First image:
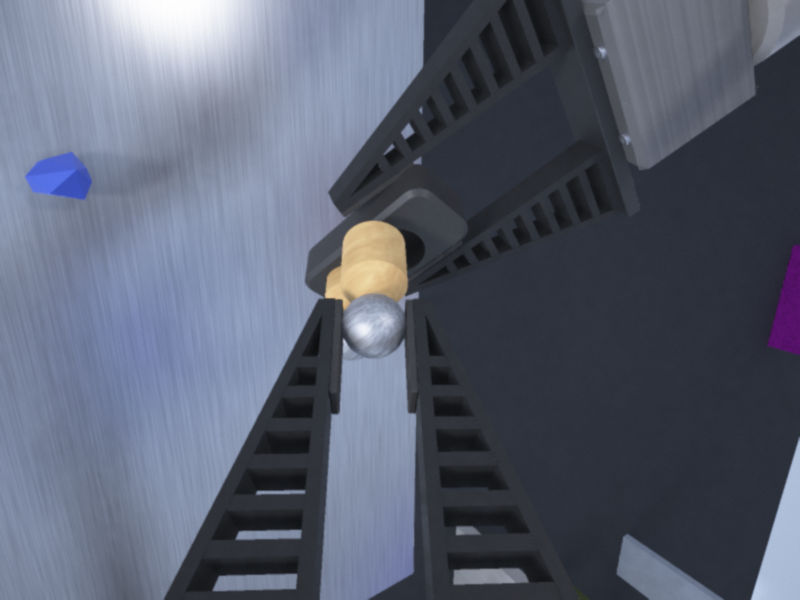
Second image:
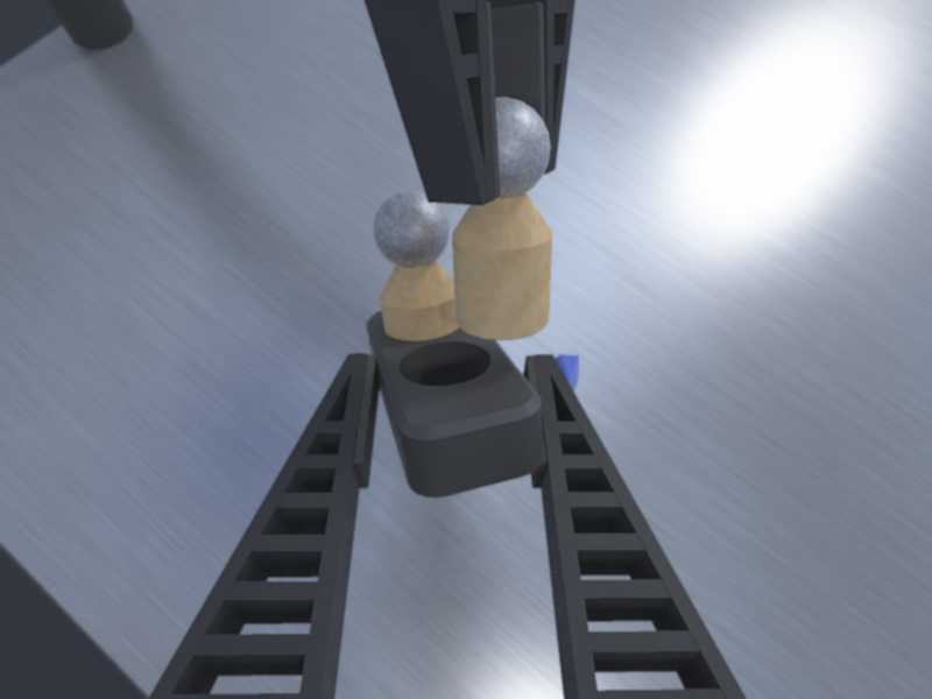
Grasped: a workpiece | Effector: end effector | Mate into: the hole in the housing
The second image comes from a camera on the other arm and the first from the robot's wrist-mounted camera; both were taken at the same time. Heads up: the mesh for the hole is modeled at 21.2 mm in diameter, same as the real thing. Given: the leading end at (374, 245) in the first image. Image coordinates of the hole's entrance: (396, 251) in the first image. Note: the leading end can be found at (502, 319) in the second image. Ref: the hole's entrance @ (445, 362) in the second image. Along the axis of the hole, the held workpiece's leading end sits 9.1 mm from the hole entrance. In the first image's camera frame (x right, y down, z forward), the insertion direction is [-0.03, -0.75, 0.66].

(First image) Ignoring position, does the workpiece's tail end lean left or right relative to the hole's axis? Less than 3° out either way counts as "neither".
neither

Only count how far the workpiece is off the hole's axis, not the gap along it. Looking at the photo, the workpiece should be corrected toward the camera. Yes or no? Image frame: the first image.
No

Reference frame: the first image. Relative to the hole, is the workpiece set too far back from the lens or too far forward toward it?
Too far forward toward the lens, 11.3 mm.

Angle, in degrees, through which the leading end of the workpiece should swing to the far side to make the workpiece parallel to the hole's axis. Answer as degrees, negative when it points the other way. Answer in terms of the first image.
-3

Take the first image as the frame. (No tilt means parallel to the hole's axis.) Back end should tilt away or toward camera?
away

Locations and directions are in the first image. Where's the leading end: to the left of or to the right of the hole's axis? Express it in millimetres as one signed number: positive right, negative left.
-7.8
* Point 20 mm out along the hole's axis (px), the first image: (398, 291)
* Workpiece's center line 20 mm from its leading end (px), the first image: (374, 286)
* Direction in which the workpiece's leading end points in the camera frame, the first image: [-0.04, -0.71, 0.70]
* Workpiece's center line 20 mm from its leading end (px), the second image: (501, 232)
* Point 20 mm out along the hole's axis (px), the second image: (435, 280)
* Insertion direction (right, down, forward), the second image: [0.08, 0.88, 0.46]
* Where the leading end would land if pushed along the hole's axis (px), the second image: (504, 355)
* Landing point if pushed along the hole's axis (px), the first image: (374, 227)
